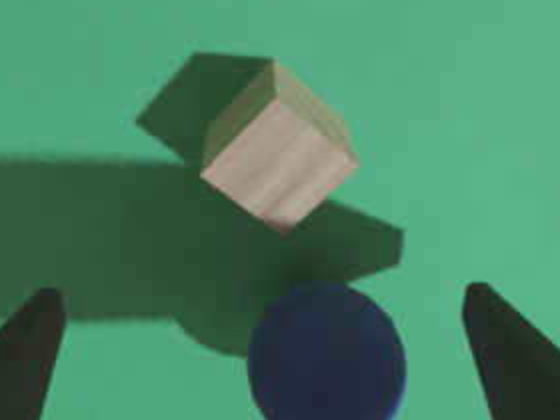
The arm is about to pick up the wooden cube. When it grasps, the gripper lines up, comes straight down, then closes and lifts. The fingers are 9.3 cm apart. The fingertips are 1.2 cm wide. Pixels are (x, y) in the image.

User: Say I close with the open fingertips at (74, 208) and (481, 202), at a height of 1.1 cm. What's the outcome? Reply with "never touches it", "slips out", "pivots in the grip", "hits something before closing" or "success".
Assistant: slips out
